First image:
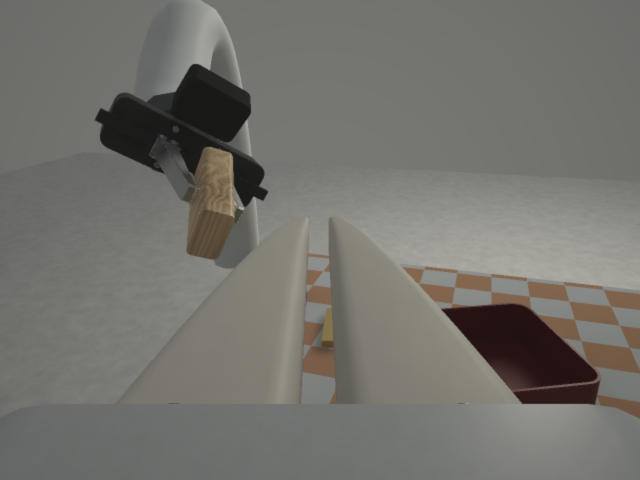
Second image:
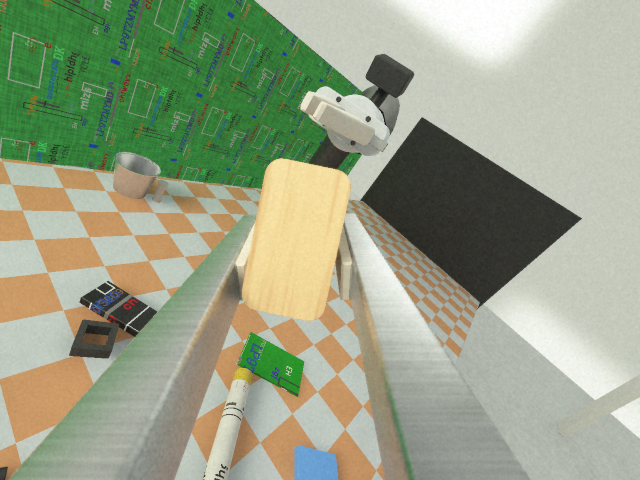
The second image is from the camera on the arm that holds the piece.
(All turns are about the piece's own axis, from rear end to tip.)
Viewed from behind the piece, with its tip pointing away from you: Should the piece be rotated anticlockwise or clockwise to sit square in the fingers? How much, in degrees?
12.3 deg anticlockwise
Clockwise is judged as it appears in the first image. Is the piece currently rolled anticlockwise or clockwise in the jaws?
anticlockwise
